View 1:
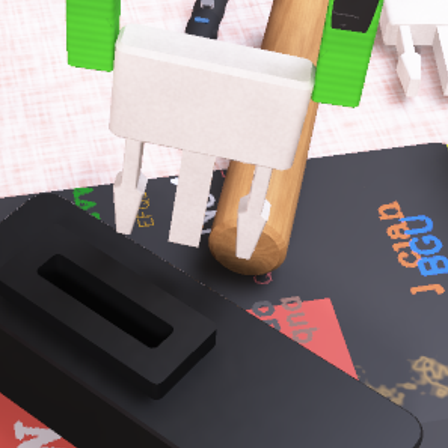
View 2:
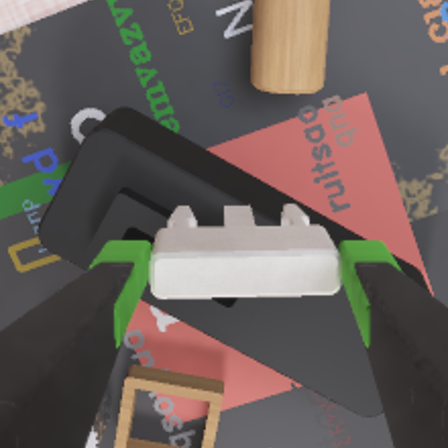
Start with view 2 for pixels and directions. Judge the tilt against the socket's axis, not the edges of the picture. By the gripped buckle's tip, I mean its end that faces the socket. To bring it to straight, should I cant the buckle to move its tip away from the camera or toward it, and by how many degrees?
Tip toward the camera, 6°

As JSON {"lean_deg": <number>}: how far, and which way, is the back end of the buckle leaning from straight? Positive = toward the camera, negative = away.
{"lean_deg": 6}

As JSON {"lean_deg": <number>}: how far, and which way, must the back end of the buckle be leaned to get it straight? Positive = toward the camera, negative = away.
{"lean_deg": -6}

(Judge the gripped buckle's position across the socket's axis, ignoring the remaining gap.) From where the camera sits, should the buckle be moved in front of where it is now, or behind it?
behind

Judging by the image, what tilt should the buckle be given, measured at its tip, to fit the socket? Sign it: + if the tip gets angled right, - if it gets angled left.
4°

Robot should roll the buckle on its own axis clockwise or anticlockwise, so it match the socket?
clockwise

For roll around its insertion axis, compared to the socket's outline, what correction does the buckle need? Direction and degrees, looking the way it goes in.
Clockwise 30°

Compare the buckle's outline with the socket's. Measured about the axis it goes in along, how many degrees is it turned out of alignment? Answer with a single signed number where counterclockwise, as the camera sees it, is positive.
+30 degrees

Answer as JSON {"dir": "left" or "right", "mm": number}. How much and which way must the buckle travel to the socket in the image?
{"dir": "left", "mm": 11}
